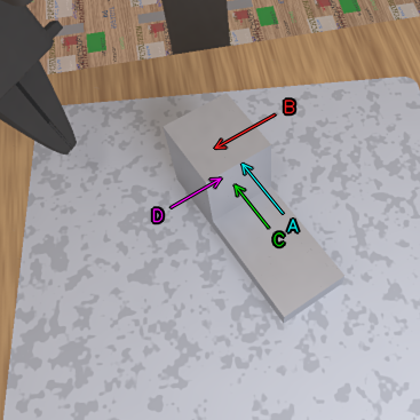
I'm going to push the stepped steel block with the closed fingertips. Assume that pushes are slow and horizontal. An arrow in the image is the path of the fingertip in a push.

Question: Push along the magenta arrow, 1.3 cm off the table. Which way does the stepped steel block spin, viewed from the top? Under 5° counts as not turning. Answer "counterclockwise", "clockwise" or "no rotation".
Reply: clockwise
